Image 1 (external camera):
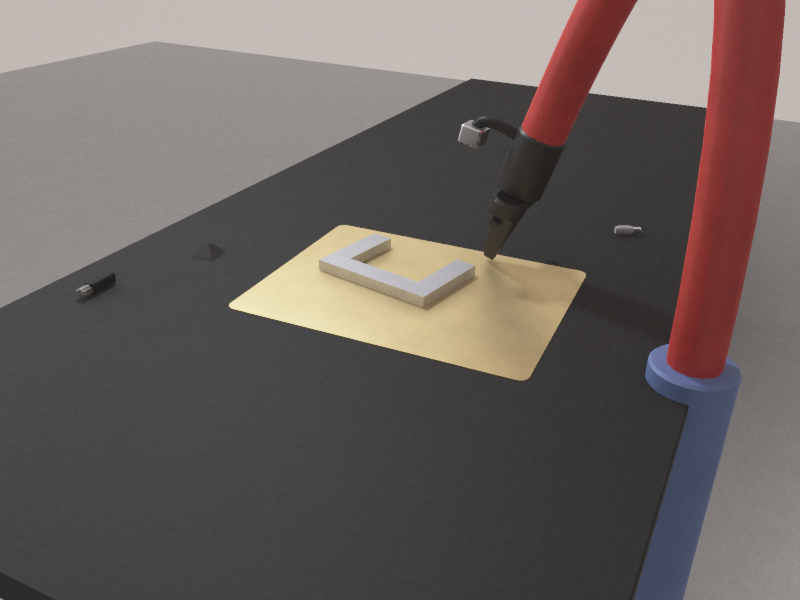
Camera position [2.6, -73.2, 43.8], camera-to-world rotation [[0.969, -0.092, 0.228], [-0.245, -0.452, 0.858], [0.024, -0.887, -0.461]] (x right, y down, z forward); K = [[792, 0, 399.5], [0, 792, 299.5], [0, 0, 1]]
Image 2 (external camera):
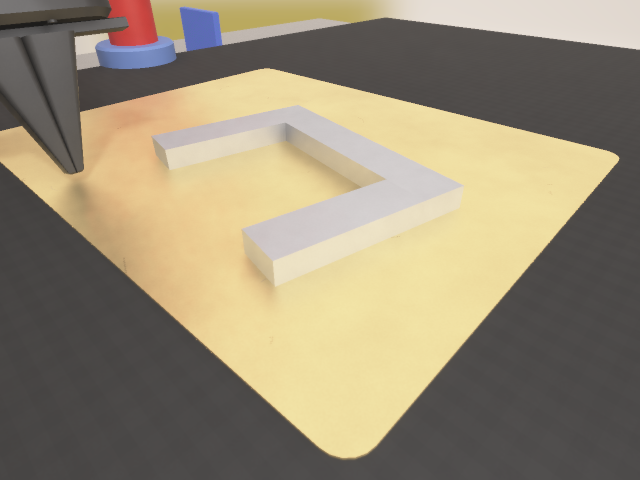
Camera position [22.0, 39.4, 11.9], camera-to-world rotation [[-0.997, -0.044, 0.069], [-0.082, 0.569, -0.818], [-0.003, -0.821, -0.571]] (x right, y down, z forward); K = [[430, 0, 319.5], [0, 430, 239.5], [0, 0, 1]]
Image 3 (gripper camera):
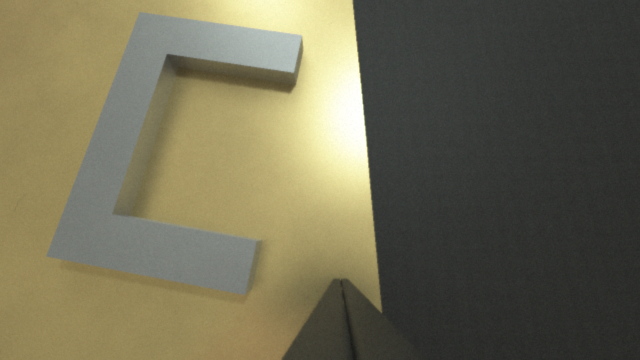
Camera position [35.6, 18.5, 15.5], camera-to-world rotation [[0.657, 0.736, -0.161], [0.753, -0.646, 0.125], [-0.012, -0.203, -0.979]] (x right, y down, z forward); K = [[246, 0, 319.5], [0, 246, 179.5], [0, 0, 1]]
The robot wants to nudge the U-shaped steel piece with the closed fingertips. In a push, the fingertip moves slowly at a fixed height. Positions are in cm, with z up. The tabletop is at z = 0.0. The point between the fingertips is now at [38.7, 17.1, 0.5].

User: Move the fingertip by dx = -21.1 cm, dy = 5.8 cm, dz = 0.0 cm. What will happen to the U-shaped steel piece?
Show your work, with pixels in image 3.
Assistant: The push goes from [340, 289] to [206, 3].
In image 3, it goes mostly up.
The center of mass is at [170, 136].
The push's line passes right of the center of mass.
Pushing up, right of the center of mass, turns it counterclockwise.
Answer: It slides, and turns counterclockwise by about 30° (seen from above).
